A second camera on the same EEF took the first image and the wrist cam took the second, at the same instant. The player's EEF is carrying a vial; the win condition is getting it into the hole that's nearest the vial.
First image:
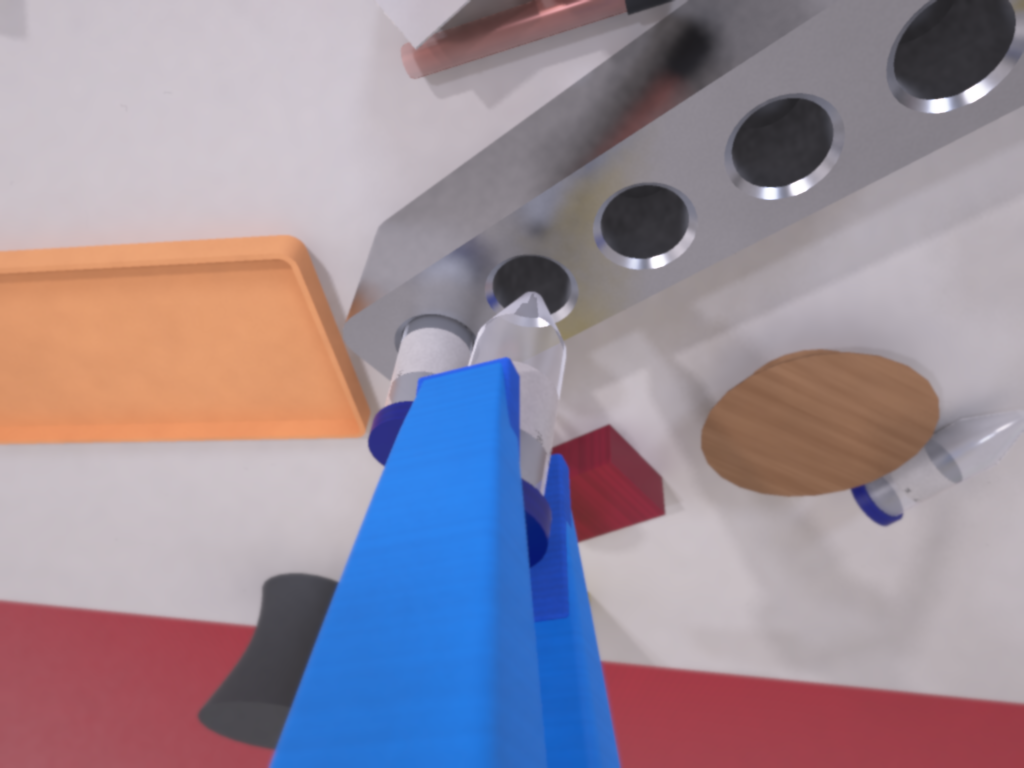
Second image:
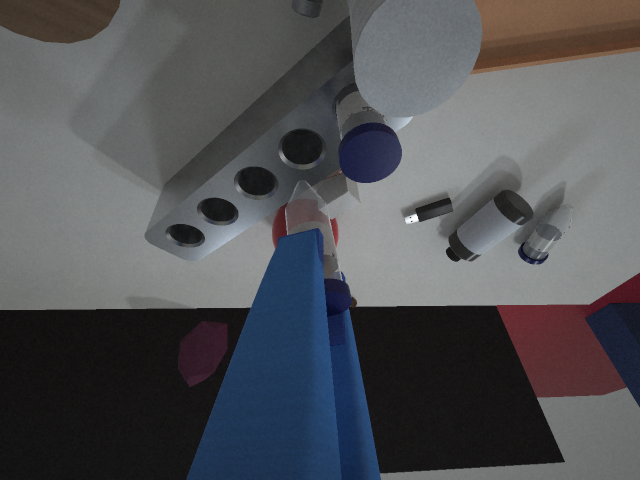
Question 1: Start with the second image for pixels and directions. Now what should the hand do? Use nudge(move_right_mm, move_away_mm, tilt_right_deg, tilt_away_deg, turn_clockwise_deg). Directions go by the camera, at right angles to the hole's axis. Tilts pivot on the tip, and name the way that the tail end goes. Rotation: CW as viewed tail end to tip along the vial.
nudge(0.5, -10.7, -5, -3, 0)
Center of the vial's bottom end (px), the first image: (532, 300)
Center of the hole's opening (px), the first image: (531, 292)
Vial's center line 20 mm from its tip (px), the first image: (520, 349)
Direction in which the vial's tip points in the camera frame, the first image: [0.16, -0.68, 0.71]
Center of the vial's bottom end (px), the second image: (302, 183)
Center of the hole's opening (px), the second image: (302, 150)
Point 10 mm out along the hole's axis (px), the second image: (302, 161)
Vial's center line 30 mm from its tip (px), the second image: (308, 225)
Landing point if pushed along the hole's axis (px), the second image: (301, 165)
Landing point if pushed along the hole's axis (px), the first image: (535, 263)
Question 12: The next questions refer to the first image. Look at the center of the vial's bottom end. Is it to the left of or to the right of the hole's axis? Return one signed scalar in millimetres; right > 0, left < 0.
0.4
